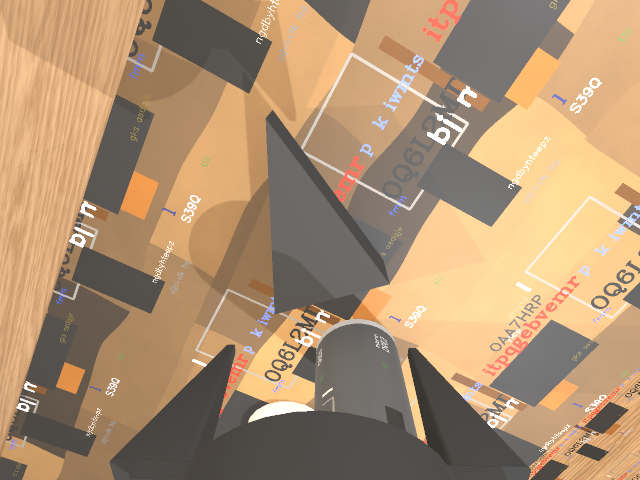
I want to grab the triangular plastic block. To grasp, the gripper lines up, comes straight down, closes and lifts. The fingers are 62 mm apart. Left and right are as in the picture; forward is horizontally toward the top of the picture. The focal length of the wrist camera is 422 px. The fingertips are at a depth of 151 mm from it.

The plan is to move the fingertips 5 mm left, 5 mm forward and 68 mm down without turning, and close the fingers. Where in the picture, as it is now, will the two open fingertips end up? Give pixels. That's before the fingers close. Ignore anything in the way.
(250, 251) and (374, 253)

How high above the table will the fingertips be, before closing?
34 mm

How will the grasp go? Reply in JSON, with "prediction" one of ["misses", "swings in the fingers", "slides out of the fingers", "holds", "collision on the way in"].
{"prediction": "misses"}
